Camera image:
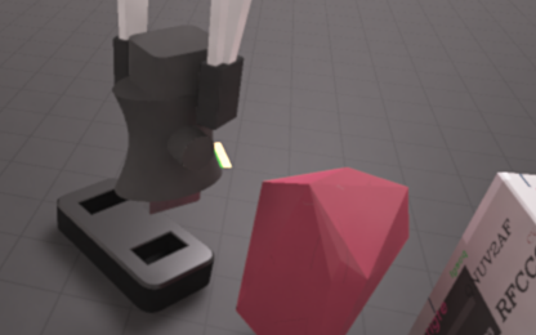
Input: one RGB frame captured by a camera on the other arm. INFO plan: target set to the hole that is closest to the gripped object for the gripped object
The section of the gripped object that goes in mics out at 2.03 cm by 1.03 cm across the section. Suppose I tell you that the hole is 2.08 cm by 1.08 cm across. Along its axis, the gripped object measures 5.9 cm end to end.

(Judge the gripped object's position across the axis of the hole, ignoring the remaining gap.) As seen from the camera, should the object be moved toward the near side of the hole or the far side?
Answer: far
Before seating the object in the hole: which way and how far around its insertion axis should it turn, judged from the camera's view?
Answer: counterclockwise 12°
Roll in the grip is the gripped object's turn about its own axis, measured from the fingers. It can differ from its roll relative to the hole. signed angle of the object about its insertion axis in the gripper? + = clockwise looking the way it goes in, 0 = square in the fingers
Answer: +23°
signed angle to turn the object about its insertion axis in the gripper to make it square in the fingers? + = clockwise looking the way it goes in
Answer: -23°
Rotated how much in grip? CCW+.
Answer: -23°
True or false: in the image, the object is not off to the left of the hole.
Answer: True
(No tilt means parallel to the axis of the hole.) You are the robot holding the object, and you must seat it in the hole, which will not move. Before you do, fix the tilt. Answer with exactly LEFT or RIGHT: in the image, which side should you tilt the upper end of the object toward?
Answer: RIGHT
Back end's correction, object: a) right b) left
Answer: a
